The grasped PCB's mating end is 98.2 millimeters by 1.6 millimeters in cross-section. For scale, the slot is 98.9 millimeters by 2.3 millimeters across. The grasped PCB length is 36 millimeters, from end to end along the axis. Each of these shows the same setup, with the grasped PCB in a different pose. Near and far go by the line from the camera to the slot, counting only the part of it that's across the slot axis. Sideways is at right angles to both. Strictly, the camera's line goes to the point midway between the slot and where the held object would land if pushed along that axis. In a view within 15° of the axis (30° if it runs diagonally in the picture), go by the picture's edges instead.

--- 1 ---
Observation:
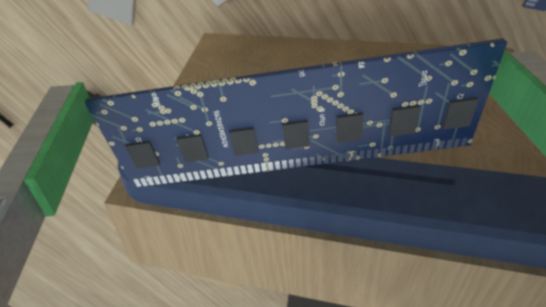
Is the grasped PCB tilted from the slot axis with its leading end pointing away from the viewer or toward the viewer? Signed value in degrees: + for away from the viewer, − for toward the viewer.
+4
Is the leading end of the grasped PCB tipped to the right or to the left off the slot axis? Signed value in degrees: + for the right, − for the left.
+4
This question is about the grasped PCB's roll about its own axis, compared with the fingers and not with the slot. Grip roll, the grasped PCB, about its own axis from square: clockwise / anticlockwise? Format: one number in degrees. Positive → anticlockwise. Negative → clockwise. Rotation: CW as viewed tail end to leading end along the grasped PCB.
0
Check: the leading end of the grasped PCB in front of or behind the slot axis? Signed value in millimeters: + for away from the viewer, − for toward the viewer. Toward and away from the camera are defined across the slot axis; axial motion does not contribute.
-8

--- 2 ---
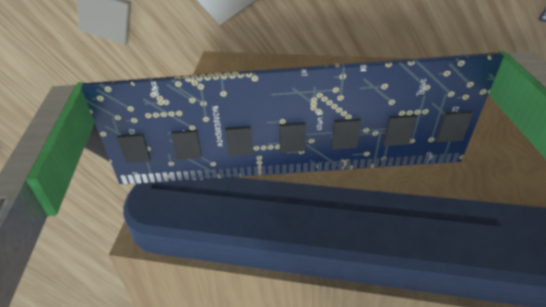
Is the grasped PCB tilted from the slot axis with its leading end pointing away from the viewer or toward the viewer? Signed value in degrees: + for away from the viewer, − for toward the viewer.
0
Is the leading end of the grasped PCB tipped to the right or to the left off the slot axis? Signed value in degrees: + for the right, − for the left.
0
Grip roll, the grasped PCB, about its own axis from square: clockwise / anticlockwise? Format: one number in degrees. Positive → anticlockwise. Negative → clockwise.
0
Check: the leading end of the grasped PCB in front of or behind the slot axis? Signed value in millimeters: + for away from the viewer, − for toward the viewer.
+4

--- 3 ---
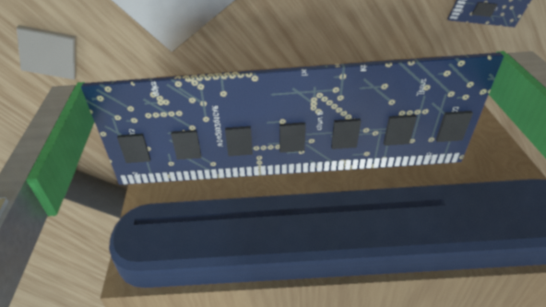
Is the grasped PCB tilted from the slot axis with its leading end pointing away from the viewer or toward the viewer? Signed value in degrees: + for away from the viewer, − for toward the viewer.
0
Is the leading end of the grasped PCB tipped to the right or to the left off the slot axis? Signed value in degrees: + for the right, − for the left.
0
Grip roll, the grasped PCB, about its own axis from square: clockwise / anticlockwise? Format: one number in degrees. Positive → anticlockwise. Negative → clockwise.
0
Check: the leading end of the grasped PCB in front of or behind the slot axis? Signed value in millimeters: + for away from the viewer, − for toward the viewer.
0

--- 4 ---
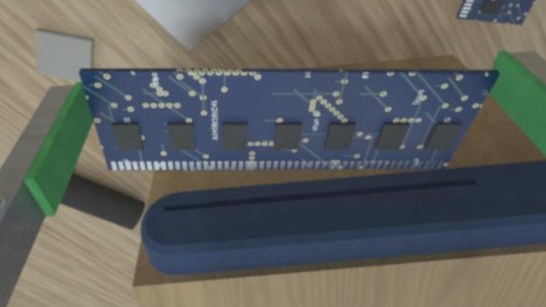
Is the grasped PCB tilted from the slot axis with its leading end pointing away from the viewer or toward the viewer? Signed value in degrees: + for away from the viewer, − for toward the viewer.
+6
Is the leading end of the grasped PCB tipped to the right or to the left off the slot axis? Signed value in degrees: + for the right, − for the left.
-7
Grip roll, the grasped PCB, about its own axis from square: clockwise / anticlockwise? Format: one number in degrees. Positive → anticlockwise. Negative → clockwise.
0
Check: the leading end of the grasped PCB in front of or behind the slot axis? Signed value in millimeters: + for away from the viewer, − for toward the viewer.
-4

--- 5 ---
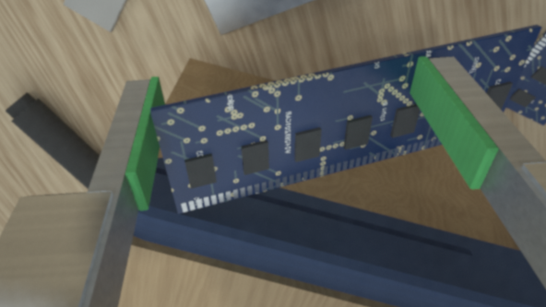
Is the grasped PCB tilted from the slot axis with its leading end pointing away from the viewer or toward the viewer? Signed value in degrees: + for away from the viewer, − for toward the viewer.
+14
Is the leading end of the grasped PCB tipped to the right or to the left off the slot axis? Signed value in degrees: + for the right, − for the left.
+12
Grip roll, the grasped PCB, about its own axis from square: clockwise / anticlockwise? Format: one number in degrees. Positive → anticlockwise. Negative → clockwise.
+13
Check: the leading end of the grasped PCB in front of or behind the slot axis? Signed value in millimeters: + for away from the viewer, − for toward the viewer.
+5

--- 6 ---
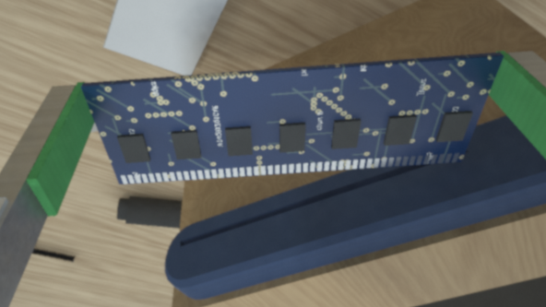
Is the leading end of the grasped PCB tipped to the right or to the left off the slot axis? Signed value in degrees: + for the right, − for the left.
-23
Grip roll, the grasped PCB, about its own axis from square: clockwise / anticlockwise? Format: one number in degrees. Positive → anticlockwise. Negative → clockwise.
0
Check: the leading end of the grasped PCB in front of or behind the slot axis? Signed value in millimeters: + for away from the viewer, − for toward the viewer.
-3

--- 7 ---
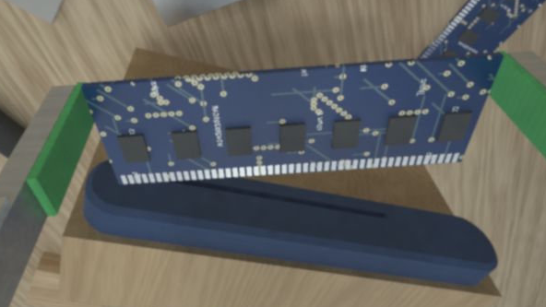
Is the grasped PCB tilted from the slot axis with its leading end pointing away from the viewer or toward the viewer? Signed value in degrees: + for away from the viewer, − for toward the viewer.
+11
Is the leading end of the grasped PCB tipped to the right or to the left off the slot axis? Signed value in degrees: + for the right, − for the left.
+17
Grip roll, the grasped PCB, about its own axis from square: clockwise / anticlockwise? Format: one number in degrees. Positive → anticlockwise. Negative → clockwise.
0
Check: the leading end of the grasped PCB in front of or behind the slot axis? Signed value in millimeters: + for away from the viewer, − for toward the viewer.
-10

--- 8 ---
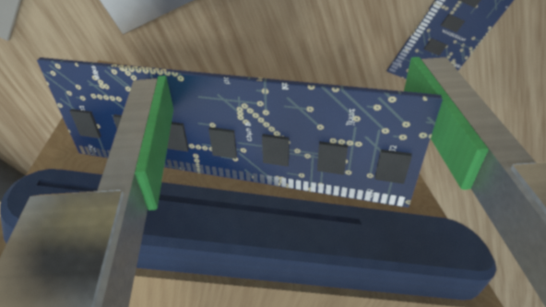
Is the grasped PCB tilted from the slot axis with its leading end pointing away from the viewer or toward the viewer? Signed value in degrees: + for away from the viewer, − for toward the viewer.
+9
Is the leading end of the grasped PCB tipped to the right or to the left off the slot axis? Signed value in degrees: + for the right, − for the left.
+15
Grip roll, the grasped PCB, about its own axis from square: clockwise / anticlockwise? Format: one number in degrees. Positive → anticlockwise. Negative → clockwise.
-16
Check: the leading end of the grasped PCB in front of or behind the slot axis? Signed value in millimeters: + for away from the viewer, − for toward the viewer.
+1
